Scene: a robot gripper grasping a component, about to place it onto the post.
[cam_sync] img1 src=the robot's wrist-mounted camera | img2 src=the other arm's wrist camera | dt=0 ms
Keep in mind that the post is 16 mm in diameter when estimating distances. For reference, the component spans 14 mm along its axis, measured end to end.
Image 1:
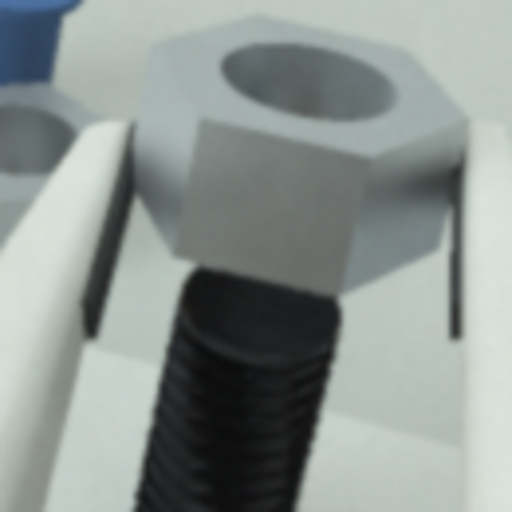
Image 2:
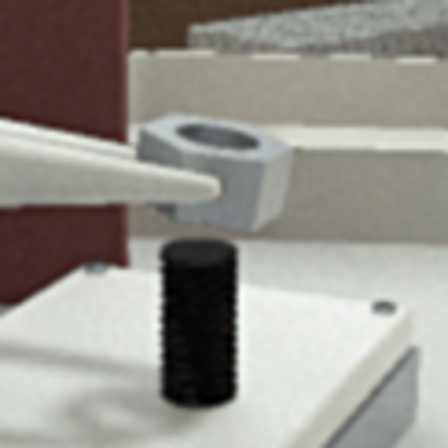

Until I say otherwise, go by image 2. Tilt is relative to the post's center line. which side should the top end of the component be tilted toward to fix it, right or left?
left
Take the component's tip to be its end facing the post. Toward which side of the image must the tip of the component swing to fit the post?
Right
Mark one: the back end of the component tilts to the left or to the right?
right
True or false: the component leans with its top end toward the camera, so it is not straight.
True
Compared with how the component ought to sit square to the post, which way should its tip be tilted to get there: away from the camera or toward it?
Toward it
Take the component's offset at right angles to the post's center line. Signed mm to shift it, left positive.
1 mm
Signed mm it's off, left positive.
-1 mm
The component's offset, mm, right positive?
1 mm
